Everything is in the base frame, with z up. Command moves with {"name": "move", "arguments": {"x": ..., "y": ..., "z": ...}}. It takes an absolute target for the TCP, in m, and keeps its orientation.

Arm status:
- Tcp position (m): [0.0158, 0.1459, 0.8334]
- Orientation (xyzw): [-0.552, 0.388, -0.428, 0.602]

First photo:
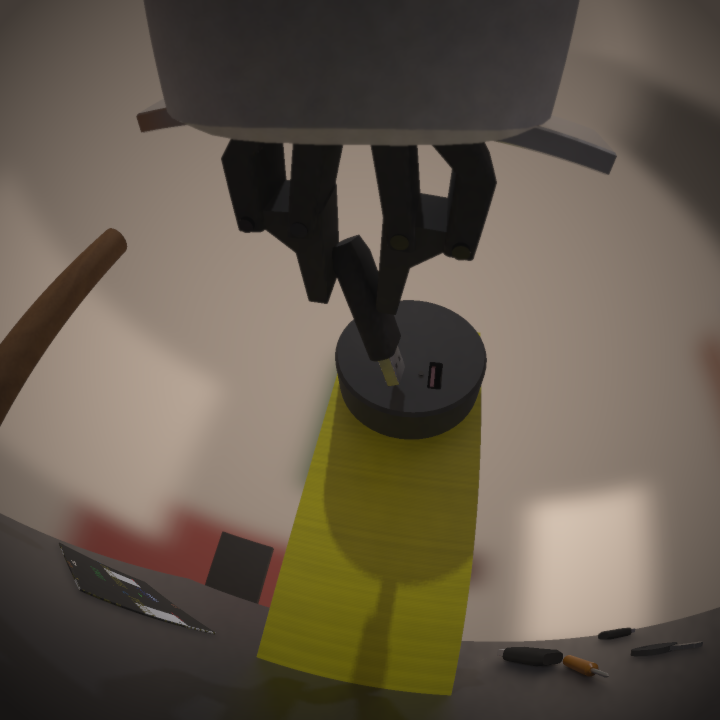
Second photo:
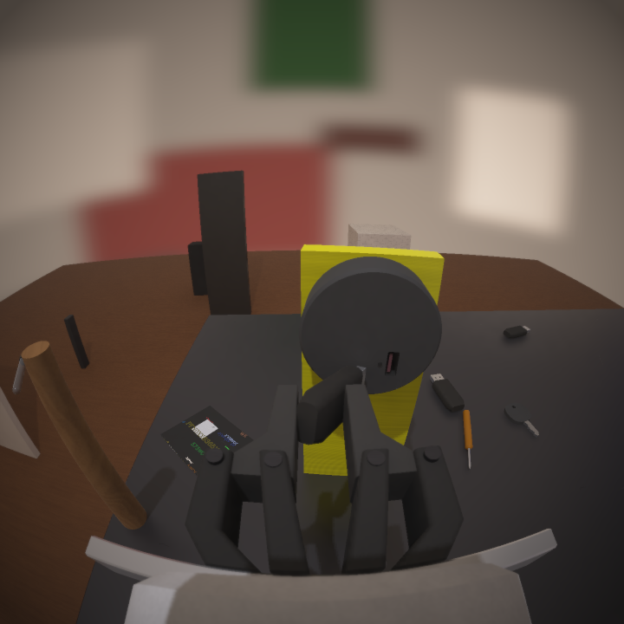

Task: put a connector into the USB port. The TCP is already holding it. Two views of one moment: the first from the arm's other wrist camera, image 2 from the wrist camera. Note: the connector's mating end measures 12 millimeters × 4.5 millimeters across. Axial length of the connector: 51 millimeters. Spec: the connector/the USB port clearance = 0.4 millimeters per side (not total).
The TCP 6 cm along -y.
{"name": "move", "arguments": {"x": 0.0158, "y": 0.0859, "z": 0.8334}}
